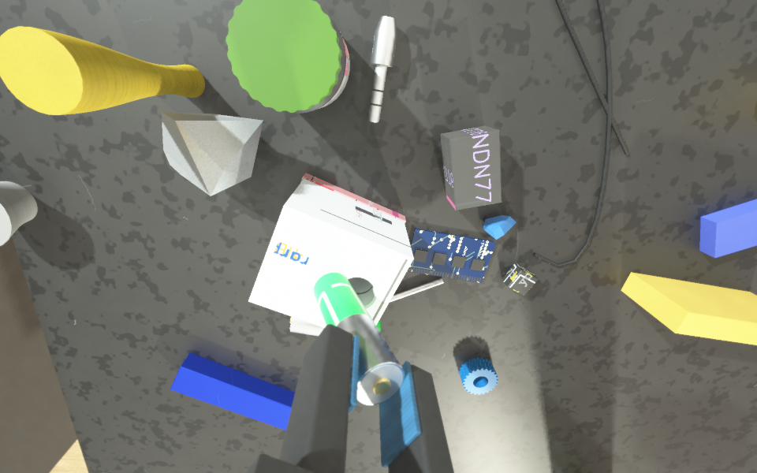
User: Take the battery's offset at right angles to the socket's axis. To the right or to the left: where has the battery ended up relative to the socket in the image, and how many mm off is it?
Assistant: To the left, 13.4 mm
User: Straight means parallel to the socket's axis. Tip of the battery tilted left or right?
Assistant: Left
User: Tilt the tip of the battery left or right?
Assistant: Right
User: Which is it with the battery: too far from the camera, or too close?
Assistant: Too close to the camera, 4.7 mm.
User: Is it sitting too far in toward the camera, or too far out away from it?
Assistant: Too far in toward the camera
